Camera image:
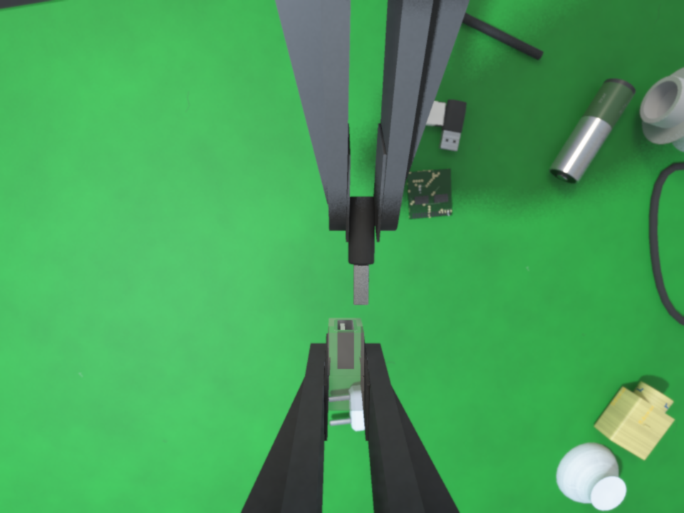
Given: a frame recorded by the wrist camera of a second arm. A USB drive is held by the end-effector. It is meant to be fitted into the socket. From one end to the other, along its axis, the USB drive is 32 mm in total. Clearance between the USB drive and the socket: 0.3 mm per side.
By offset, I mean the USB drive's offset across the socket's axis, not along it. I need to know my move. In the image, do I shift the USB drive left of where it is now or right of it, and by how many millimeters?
Left of it, 5 mm
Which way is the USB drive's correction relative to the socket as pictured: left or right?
Left
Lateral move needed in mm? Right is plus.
-5 mm
